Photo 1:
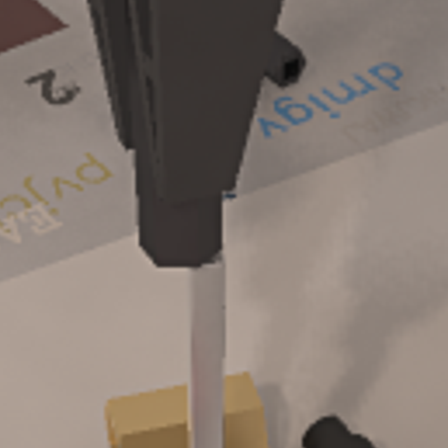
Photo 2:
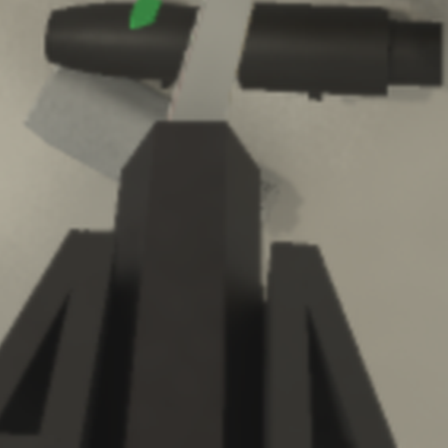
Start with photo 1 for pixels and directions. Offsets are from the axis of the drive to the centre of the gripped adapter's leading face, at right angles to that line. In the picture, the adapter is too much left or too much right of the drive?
Too much left
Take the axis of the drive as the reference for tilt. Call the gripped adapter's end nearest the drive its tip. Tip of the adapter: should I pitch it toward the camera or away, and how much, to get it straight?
Away, 9°
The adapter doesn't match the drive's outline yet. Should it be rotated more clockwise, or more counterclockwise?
It should be rotated more counterclockwise.
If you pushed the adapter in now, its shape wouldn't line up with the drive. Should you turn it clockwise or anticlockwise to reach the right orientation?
Turn it anticlockwise.
